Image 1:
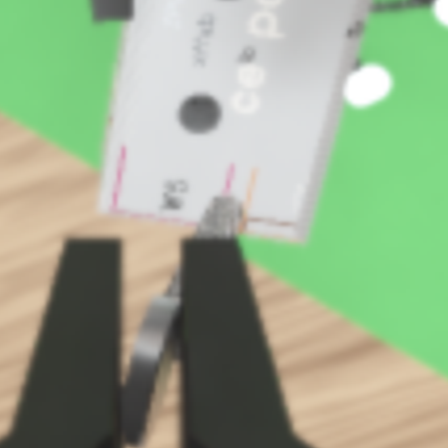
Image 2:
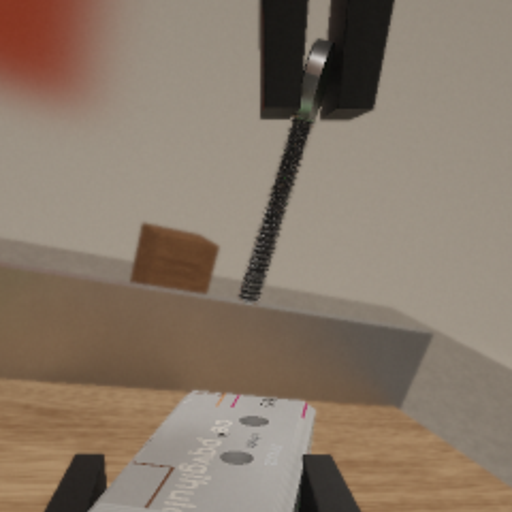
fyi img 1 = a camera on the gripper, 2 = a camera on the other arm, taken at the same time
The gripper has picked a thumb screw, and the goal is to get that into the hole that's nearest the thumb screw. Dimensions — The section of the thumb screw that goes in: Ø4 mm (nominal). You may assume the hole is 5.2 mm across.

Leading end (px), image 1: [226, 210]
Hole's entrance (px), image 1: [199, 114]
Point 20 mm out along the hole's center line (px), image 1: [206, 190]
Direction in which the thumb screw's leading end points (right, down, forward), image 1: [0.28, -0.48, 0.83]
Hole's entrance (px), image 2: [253, 421]
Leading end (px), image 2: [247, 300]
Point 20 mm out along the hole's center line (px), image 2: [261, 304]
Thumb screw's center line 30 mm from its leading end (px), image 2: [310, 96]
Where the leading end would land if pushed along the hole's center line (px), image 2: [241, 416]
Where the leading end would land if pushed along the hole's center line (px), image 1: [217, 131]

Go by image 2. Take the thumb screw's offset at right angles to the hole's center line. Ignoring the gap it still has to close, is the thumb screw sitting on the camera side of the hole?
No

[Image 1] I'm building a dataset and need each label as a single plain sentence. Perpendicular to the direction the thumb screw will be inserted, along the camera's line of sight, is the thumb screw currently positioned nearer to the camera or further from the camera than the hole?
It is positioned further from the camera.

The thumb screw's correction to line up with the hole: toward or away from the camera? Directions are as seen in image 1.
Toward
